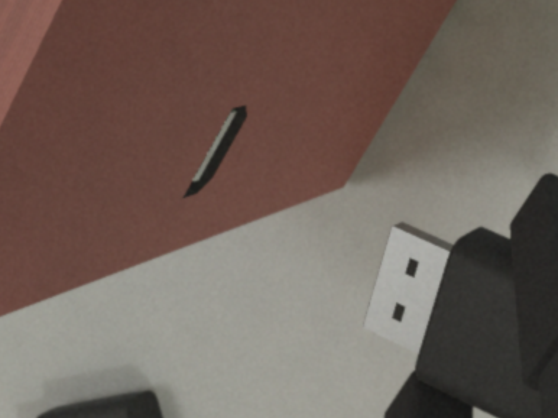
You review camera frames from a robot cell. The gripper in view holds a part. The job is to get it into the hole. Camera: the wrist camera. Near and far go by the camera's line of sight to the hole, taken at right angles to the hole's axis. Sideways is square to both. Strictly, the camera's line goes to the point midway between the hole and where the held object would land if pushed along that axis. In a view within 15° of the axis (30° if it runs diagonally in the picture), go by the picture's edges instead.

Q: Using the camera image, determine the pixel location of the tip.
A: [384, 271]

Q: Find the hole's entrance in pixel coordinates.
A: [218, 150]

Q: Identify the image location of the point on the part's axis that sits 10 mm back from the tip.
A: [453, 304]

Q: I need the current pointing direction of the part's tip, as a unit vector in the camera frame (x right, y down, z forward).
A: [-0.87, -0.34, 0.35]

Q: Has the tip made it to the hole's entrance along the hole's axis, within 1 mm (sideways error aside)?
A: no

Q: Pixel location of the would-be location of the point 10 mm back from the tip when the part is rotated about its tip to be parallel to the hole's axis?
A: [444, 322]

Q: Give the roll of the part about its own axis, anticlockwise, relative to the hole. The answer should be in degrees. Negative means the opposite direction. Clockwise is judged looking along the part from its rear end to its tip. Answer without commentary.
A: 0.0

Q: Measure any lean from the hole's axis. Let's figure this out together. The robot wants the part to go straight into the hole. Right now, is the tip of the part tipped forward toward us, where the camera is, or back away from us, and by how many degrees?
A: Back away from us, 7.3 degrees.

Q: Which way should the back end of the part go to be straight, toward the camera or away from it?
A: Away from the camera, by 7.3°.

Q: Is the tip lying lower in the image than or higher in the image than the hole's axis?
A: higher

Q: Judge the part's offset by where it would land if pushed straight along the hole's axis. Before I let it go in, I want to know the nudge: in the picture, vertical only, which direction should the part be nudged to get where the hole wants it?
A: Down

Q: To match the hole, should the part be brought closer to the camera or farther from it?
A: Closer

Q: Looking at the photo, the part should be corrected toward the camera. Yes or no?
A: Yes
